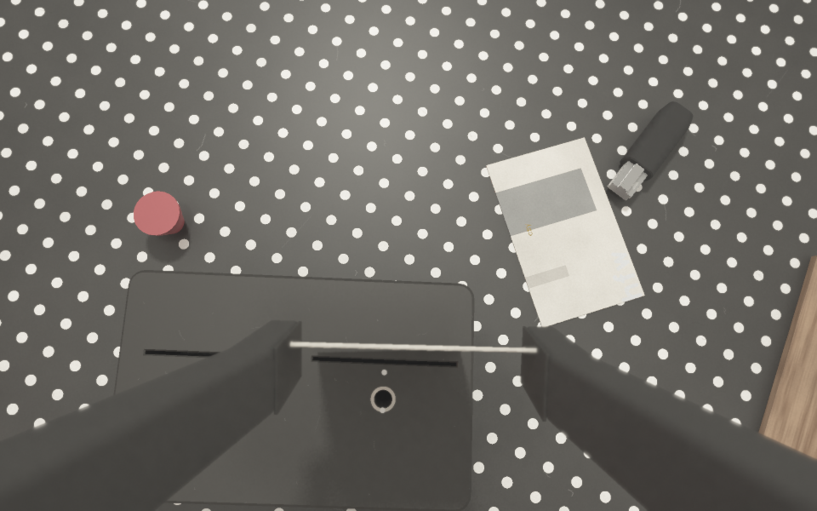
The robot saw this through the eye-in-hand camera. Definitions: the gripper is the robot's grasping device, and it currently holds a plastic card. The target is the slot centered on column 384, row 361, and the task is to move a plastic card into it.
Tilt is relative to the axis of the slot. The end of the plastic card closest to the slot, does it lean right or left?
It leans left.
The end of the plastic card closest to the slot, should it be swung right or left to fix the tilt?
It should be swung right.
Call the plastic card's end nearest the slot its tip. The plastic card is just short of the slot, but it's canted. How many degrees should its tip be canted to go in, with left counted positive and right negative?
-4°
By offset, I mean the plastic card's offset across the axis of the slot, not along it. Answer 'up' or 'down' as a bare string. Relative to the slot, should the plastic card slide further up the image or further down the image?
down
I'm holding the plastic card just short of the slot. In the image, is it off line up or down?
up
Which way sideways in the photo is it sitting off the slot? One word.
right
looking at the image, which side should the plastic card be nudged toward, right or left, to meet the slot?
left
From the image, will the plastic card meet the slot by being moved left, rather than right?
Yes
